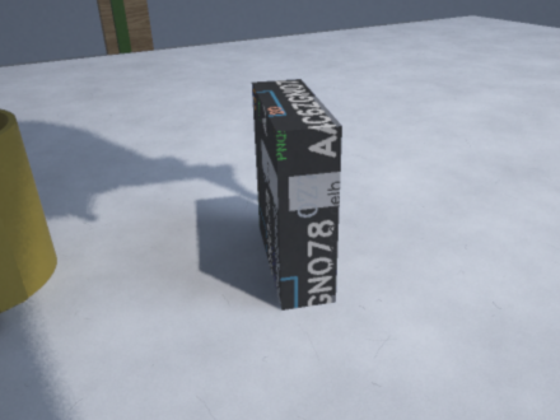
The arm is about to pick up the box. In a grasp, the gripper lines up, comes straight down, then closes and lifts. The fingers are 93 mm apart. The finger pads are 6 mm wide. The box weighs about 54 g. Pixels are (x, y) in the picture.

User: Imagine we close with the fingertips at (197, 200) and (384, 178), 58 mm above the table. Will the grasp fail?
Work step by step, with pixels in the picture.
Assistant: Way in: clear.
The fingers overlap it by 37 mm from their tips.
Width at the pads: 28 mm
Once gripped, the pads press on it head-on.
Weight: about 54 g
Center of mass: (292, 187), 21 mm horizontally from the middle of where it's gripped
The pads can hold that.
Answer: No
